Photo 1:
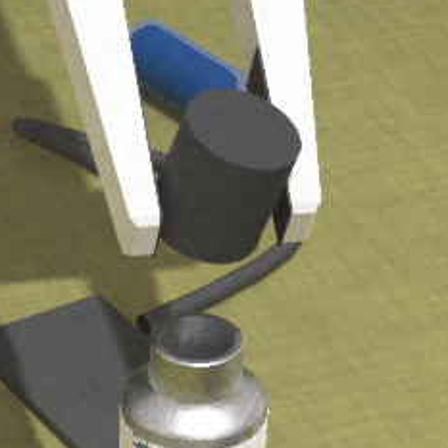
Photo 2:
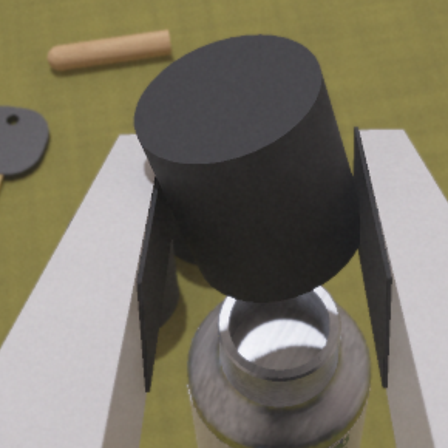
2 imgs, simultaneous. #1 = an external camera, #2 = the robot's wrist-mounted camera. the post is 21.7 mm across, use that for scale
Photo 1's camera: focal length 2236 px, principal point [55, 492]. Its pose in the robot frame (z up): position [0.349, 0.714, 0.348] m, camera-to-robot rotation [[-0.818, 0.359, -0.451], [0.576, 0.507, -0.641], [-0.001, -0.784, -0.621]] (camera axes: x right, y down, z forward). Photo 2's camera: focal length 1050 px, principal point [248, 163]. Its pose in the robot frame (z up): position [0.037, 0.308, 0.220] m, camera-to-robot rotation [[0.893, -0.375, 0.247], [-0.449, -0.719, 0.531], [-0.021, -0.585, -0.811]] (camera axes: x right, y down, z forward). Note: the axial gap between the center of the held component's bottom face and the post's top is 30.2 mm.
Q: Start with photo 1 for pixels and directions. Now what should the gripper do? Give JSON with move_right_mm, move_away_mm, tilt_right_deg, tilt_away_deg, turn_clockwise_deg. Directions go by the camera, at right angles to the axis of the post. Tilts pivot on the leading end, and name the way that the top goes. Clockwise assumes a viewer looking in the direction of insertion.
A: {"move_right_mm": 0.1, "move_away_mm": -0.8, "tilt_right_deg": -17, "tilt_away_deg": 8, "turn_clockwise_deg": 0}
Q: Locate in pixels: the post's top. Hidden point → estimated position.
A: [197, 337]
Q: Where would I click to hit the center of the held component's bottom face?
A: [201, 223]
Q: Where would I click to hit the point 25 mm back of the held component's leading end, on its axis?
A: [239, 139]
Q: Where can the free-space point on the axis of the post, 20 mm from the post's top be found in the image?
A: [200, 264]
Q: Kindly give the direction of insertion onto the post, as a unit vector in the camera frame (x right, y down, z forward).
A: [0.00, 0.78, 0.62]
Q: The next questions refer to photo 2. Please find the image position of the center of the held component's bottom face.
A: [279, 235]
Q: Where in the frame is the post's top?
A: [279, 322]
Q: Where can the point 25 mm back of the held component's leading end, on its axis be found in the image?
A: [232, 112]
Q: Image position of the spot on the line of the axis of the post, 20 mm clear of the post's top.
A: [279, 264]
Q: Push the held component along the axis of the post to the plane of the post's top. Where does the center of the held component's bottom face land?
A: [279, 327]
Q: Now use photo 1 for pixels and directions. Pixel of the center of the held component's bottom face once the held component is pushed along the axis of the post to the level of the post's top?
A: [196, 335]
